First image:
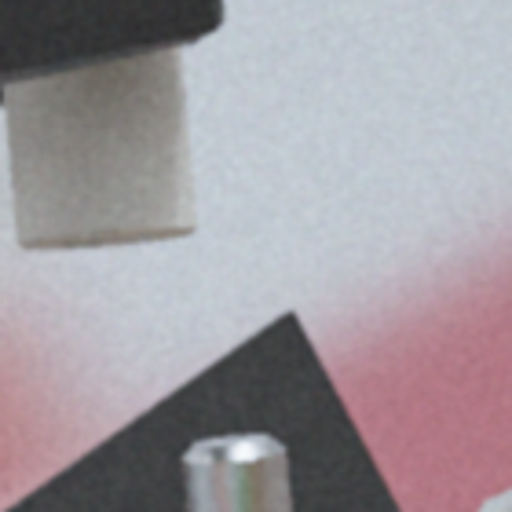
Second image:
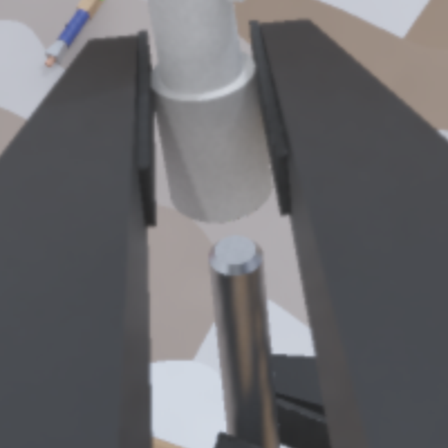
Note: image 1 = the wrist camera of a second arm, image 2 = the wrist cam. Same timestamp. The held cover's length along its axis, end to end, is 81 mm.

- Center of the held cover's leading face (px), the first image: [107, 241]
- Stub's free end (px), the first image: [232, 441]
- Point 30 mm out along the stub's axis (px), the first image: [195, 58]
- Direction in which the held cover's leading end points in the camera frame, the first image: [0.09, 1.00, 0.04]
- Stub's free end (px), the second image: [235, 249]
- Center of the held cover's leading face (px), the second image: [221, 190]
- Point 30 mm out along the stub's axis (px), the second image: [217, 71]
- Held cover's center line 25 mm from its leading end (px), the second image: [194, 25]
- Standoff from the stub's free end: 16.7 mm
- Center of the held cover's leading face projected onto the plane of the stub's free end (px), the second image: [231, 291]
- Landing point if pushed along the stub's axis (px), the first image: [129, 454]
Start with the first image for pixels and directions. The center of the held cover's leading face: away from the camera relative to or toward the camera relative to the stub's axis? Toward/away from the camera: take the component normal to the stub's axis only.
Toward
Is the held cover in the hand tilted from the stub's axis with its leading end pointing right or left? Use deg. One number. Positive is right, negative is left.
-1
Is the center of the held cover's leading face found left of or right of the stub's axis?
Left
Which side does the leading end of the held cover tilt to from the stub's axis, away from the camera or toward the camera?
Toward
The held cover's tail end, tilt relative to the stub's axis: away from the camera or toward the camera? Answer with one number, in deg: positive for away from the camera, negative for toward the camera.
4
